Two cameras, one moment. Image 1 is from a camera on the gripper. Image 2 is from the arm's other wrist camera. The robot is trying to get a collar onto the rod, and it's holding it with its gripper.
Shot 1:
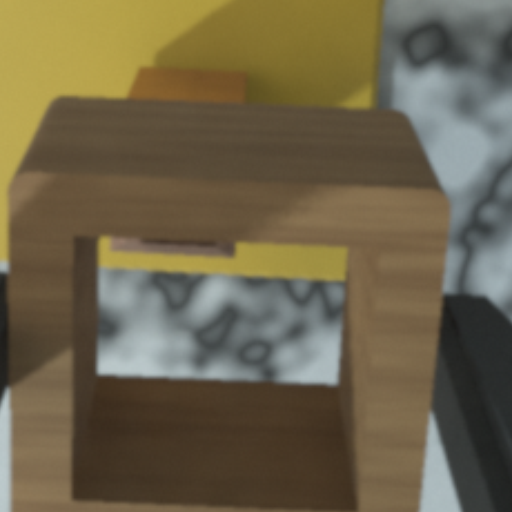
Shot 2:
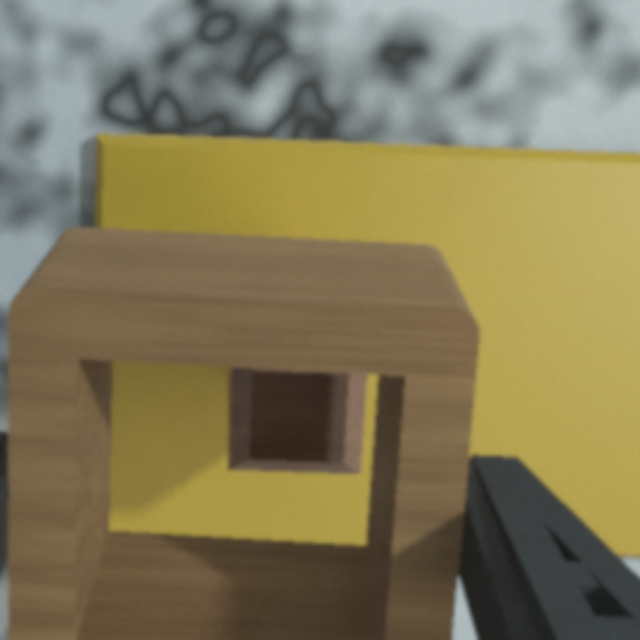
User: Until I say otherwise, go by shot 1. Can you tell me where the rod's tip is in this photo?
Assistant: (172, 203)
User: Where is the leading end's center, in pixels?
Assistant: (222, 269)
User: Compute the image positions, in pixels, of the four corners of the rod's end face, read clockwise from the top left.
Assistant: (127, 157), (219, 162), (215, 247), (126, 242)
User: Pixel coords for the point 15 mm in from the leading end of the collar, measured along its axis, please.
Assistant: (221, 344)
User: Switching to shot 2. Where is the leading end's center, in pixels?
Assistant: (242, 417)
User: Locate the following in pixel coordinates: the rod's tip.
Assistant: (298, 417)
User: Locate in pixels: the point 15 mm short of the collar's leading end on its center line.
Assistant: (236, 486)
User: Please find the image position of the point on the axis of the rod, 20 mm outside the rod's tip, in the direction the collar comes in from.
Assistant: (311, 506)
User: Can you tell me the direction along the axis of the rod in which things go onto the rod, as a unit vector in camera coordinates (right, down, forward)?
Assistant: [0.00, -0.23, 0.97]
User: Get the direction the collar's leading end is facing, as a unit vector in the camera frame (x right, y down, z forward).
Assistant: [0.04, -0.23, 0.97]
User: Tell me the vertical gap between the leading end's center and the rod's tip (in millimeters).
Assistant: 8.5
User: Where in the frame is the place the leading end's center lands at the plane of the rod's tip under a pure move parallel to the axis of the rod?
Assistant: (241, 384)
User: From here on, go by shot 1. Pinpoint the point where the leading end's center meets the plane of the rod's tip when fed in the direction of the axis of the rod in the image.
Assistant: (226, 234)
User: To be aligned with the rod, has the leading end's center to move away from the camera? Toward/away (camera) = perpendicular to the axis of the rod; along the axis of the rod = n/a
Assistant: No
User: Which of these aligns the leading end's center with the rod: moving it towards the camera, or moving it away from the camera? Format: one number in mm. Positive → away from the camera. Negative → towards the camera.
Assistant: -2.4
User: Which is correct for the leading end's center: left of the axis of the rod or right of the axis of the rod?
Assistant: Right
